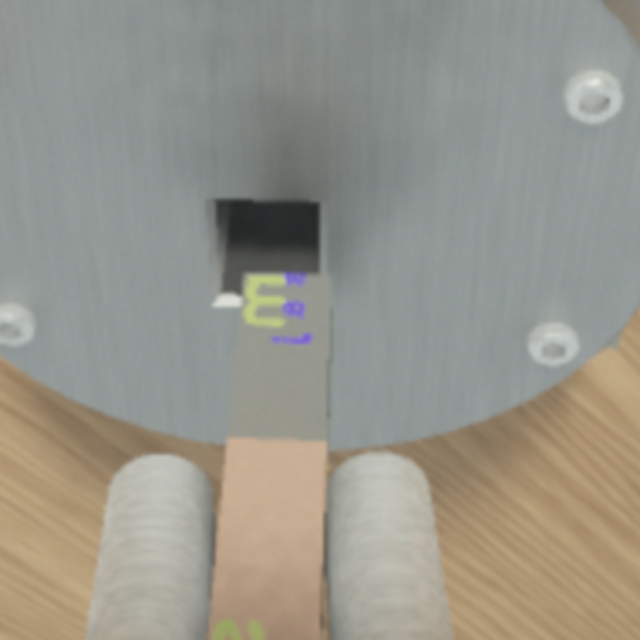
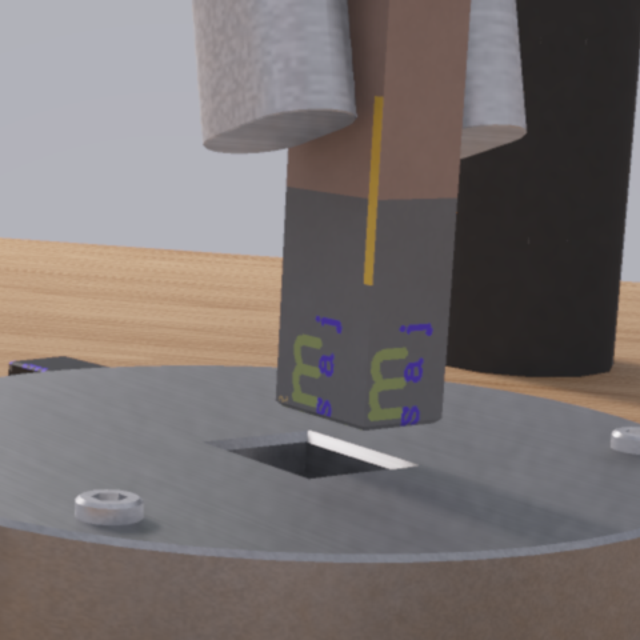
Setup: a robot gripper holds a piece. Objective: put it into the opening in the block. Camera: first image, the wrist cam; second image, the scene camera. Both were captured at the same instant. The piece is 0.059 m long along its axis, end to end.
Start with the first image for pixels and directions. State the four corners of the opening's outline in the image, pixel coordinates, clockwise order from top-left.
[213, 204], [320, 207], [320, 304], [219, 301]
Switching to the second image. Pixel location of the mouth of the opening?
[308, 453]
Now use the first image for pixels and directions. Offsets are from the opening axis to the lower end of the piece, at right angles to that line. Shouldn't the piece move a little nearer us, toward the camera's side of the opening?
Yes
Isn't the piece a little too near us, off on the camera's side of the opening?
No
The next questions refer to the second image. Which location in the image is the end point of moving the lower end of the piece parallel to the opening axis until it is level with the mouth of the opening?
[354, 459]
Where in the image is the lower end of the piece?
[357, 414]
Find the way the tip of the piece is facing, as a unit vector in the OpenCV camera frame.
[-0.03, 0.97, 0.25]
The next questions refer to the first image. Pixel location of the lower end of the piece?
[288, 311]
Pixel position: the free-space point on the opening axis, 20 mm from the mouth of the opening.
[258, 380]
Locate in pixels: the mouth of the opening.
[268, 255]
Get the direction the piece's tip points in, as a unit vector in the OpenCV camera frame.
[0.06, -0.60, 0.79]
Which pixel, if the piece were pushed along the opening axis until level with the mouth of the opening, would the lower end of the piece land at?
[290, 281]
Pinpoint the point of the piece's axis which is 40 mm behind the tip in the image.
[270, 602]
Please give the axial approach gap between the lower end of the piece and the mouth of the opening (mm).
5.3 mm
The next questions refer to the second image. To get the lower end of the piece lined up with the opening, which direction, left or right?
left
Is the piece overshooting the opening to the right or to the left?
right
